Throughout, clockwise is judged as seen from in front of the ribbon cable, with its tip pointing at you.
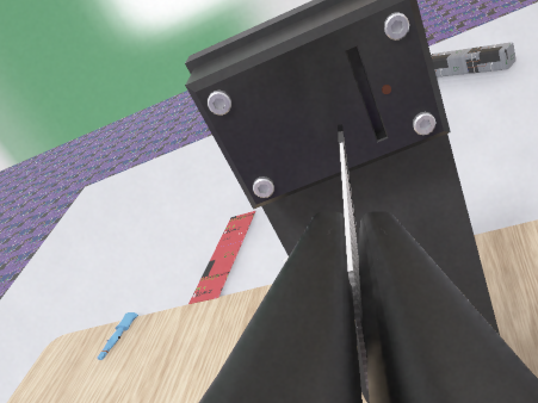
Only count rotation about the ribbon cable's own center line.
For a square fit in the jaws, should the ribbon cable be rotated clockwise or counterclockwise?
Counterclockwise
